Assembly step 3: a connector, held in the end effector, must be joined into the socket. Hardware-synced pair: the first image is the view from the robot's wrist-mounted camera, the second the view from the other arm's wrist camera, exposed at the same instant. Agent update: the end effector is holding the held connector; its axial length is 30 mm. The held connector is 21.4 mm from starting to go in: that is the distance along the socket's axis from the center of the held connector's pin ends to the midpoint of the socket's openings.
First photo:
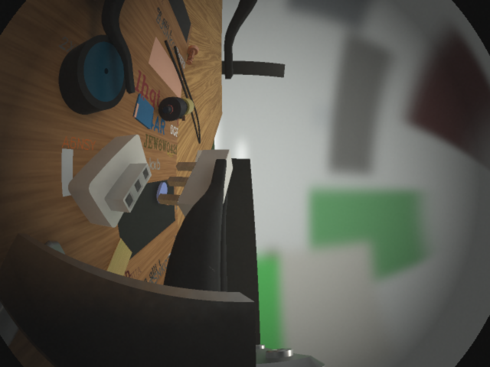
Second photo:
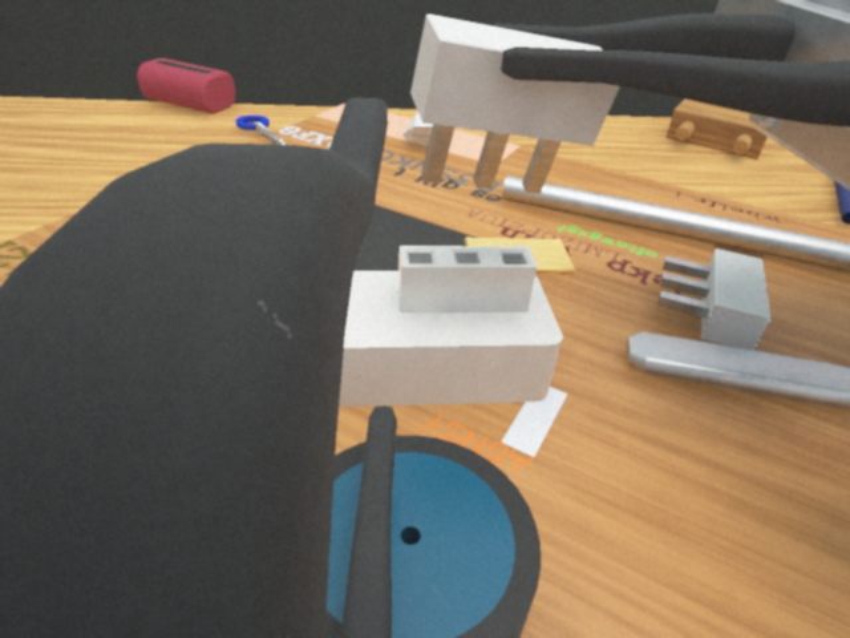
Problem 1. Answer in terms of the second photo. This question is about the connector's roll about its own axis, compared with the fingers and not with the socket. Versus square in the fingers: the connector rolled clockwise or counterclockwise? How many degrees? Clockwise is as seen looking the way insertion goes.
6.9 degrees counterclockwise
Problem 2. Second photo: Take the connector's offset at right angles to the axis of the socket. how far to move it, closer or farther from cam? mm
farther, 3.9 mm
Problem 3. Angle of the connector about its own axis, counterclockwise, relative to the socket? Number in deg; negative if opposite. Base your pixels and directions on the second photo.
6.5
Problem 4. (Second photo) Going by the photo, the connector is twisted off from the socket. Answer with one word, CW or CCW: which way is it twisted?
CCW
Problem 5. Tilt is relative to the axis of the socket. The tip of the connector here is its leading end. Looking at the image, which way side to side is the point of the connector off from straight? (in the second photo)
Left
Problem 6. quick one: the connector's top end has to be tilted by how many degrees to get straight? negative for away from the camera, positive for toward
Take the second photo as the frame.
-4.1°
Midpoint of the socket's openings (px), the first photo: (138, 185)
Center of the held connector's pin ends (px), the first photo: (169, 181)
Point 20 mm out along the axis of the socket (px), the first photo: (169, 186)
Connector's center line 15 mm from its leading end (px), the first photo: (194, 182)
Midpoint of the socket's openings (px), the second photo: (467, 256)
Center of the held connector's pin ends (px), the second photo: (482, 183)
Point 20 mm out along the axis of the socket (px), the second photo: (476, 181)
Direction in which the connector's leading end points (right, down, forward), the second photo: [-0.22, 0.71, 0.66]
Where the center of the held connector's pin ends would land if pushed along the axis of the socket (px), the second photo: (472, 265)
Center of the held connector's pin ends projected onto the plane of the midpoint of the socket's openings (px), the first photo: (136, 180)
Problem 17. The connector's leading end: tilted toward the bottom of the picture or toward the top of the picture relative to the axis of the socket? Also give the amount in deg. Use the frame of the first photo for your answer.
1.0 degrees up
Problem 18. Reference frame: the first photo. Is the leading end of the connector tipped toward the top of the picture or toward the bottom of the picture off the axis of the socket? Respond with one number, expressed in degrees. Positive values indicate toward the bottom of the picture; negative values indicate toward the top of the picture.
-1.0
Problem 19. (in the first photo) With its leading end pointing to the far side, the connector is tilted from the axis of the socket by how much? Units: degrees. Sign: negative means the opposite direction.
10.6
